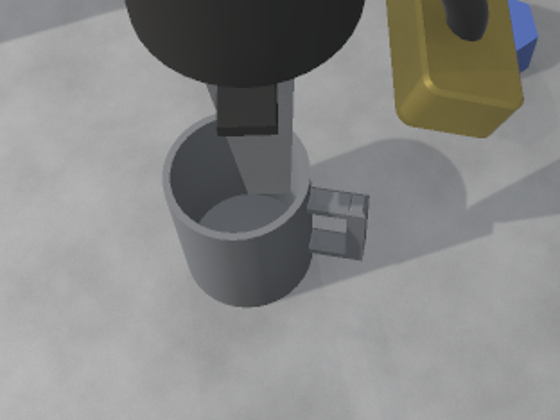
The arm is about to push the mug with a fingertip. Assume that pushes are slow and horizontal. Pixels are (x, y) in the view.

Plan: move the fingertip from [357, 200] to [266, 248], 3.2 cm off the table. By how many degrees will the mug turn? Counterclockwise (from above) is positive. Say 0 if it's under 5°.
-27
